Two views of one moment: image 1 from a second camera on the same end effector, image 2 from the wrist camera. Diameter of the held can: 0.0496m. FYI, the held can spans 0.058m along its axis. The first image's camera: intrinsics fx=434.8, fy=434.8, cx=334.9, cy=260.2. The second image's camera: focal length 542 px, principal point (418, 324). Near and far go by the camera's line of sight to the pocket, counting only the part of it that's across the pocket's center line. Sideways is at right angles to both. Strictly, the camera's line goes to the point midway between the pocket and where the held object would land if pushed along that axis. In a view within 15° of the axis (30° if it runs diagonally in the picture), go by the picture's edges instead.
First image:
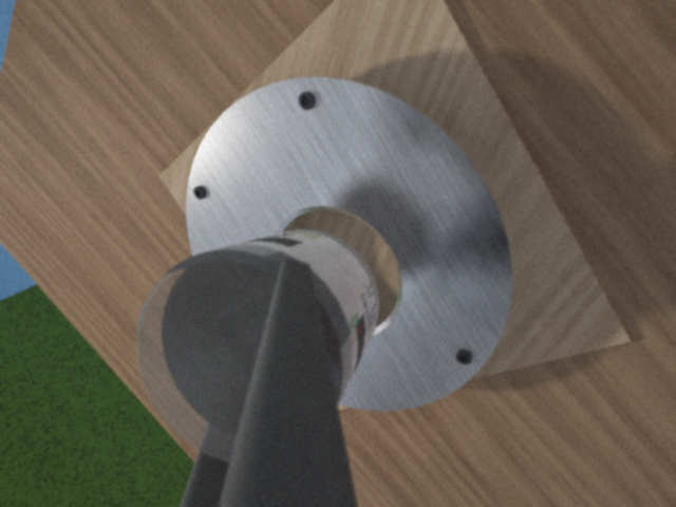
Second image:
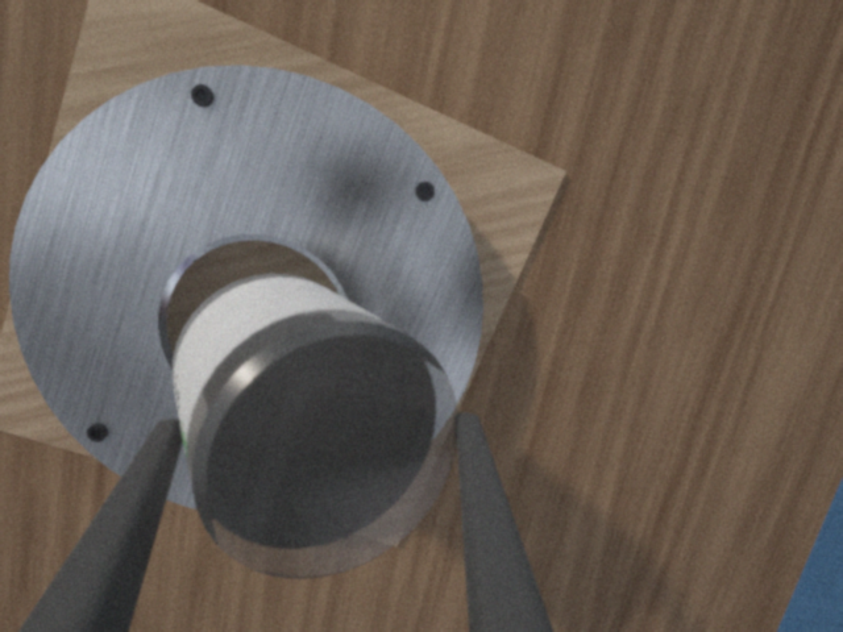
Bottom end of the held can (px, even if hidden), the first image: (308, 300)
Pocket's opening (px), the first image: (331, 276)
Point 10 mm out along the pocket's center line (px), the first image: (320, 287)
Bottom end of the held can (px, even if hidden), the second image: (272, 364)
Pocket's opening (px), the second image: (257, 329)
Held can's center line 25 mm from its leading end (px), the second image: (296, 396)
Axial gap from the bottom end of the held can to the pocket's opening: 30.8 mm
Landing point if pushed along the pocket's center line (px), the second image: (287, 334)
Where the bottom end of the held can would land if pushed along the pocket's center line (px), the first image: (346, 264)
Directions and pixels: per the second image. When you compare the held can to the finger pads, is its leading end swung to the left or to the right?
Left
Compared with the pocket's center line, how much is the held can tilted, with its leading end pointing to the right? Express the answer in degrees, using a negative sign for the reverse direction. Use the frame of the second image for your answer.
-18
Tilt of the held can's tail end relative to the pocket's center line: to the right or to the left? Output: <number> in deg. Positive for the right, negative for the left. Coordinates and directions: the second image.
18
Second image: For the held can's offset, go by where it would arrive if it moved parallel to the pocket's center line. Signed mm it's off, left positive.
-8.9 mm
